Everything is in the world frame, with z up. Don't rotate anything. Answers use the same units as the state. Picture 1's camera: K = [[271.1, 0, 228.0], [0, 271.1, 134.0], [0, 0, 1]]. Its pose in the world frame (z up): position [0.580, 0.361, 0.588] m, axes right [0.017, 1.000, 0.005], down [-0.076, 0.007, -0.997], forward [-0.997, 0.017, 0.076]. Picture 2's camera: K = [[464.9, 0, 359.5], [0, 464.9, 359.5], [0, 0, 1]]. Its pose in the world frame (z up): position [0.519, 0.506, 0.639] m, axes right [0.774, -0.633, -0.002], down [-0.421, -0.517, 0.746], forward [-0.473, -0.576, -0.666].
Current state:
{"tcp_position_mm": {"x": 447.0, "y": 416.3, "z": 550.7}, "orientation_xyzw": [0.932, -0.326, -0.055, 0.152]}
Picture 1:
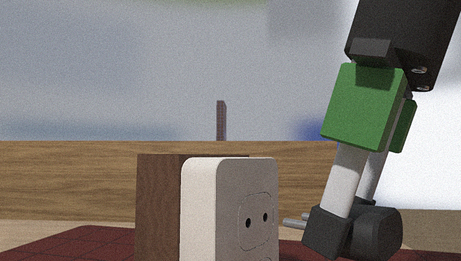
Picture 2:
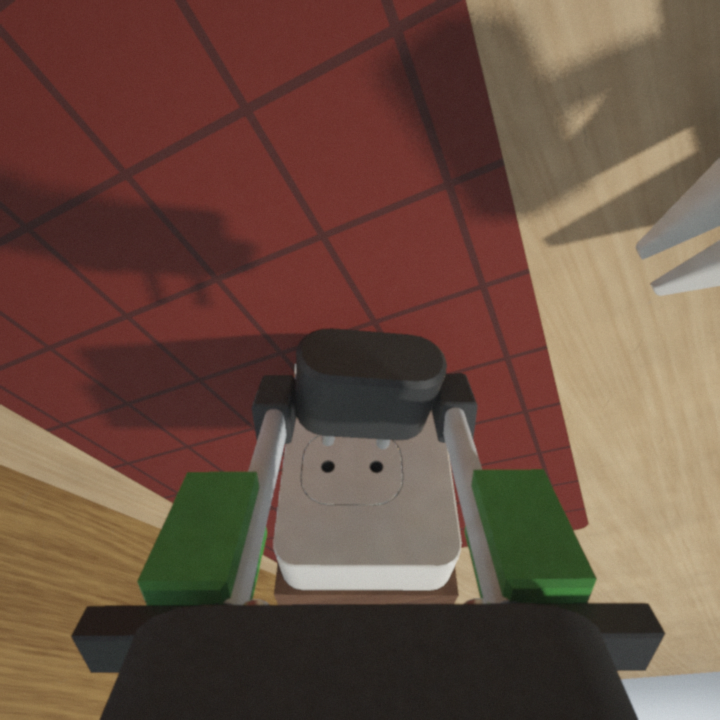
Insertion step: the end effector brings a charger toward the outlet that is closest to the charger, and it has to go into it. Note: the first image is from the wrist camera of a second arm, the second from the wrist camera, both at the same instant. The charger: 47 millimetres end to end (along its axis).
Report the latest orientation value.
[0.932, -0.326, -0.055, 0.152]
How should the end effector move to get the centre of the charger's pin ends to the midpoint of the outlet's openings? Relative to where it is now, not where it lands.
{"x": -16.6, "y": -18.1, "z": -4.3}
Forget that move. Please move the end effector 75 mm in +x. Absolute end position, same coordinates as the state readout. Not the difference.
{"x": 522.0, "y": 416.3, "z": 550.7}
